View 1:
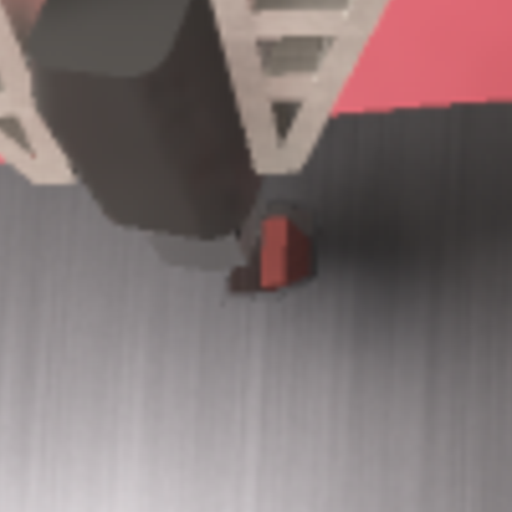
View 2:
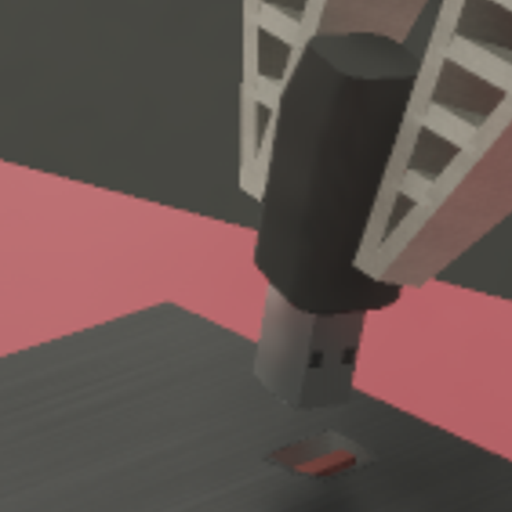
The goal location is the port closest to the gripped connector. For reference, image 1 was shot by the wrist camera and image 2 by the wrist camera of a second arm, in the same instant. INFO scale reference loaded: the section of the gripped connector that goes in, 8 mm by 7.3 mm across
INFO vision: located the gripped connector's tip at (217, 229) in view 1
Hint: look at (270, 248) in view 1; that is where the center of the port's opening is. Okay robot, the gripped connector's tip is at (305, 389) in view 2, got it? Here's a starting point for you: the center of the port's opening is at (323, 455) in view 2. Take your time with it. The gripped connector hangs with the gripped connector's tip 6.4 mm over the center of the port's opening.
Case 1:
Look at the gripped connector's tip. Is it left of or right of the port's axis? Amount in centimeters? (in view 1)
Left, 0.2 cm

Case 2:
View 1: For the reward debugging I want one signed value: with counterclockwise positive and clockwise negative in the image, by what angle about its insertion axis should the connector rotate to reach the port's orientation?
12°

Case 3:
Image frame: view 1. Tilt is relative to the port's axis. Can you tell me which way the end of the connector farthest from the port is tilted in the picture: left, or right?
Right

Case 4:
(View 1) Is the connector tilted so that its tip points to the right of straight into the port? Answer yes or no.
no

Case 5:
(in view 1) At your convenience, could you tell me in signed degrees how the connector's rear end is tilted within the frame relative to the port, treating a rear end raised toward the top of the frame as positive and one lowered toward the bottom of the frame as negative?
+4°

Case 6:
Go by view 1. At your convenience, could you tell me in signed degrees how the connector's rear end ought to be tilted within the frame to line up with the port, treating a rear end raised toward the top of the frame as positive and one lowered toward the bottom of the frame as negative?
-4°

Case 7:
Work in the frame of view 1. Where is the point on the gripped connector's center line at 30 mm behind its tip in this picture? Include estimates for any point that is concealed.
(131, 55)

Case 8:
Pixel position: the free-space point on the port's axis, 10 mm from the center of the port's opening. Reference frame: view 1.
(227, 212)

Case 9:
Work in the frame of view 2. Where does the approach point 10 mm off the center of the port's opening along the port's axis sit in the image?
(321, 362)

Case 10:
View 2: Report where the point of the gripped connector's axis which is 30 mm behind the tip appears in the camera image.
(357, 111)

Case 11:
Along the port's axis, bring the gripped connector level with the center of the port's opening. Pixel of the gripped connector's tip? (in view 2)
(307, 447)

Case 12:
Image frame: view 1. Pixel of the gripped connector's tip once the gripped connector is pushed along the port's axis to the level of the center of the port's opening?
(245, 252)

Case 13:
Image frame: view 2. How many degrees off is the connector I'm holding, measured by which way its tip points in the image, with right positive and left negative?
-10°

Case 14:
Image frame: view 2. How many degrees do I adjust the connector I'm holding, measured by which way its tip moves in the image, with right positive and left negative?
10°

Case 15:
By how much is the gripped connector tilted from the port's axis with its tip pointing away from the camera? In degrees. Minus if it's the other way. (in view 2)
5

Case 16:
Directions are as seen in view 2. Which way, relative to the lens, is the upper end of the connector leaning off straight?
Toward the lens
